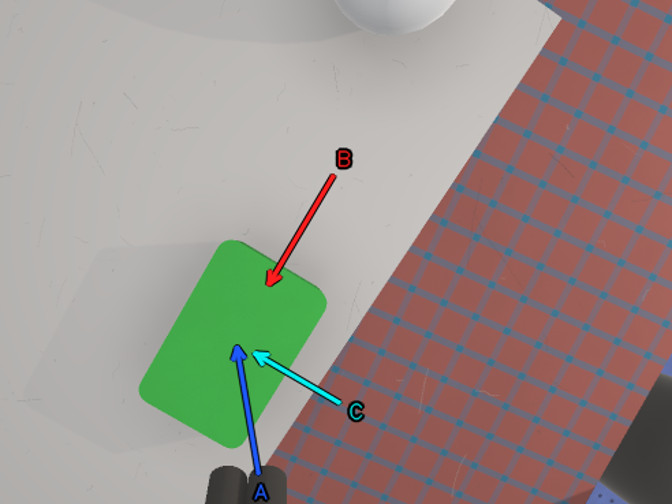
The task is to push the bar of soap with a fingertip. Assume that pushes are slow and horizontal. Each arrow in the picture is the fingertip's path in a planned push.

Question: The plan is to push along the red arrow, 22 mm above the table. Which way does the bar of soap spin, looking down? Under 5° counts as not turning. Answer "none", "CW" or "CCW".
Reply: none
